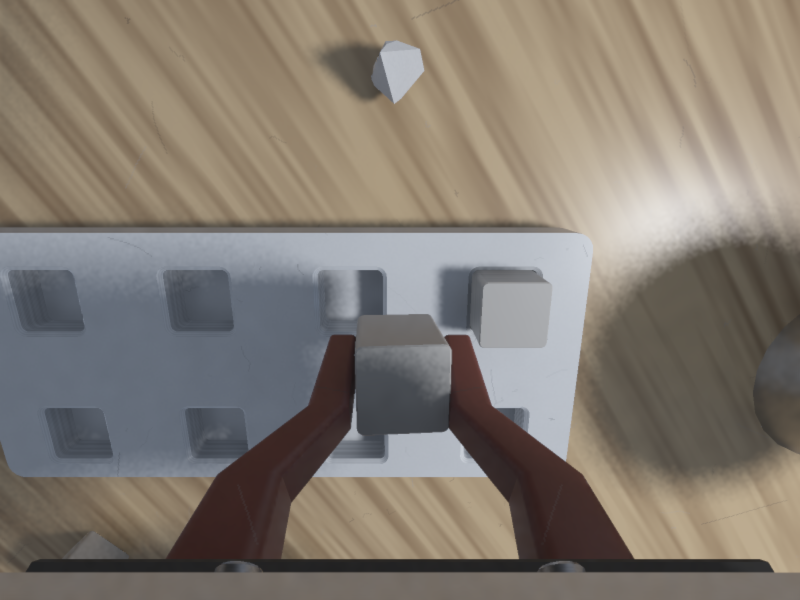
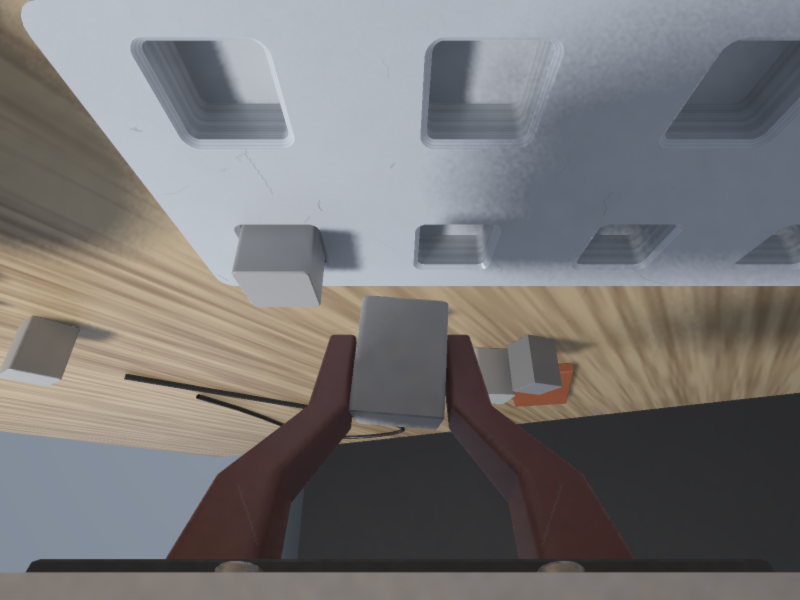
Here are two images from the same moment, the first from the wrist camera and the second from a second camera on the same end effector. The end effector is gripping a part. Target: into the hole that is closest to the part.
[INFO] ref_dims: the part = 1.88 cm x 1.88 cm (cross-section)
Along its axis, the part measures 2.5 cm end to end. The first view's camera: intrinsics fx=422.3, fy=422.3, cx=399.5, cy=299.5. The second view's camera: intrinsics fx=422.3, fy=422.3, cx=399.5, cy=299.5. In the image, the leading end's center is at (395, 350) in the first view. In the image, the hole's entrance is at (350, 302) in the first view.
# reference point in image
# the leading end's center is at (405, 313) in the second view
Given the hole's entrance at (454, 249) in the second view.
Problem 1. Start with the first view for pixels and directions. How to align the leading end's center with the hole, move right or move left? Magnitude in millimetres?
left, 14.6 mm
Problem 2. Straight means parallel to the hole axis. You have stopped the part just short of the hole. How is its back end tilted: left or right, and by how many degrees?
Right, 4°
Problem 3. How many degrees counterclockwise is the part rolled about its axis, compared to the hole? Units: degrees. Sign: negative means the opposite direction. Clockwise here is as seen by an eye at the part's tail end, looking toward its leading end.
0
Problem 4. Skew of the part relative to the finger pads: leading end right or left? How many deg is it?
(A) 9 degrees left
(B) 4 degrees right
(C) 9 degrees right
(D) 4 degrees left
D
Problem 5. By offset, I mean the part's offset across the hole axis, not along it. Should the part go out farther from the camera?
No
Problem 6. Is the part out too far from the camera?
Yes
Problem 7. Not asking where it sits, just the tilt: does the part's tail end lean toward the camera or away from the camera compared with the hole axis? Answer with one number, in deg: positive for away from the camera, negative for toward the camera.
-5
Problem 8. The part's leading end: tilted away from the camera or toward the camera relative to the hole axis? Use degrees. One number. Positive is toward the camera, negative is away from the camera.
-5
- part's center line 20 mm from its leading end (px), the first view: (401, 381)
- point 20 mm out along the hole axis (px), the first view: (341, 324)
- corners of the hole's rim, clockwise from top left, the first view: (316, 270), (382, 270), (383, 332), (319, 332)
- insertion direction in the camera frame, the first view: [0.00, -0.28, 0.96]
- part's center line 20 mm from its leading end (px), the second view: (398, 399)
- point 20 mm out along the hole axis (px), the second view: (459, 315)
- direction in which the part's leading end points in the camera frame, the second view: [0.08, -0.92, 0.39]
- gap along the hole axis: 22.1 mm
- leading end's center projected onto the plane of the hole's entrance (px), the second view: (404, 236)
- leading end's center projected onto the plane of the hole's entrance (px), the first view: (396, 321)
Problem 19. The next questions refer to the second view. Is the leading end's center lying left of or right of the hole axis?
left
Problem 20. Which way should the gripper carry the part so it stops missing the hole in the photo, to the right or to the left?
It should carry it to the right.
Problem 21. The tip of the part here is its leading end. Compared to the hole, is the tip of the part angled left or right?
Right.
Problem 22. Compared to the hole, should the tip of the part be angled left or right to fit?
Left.
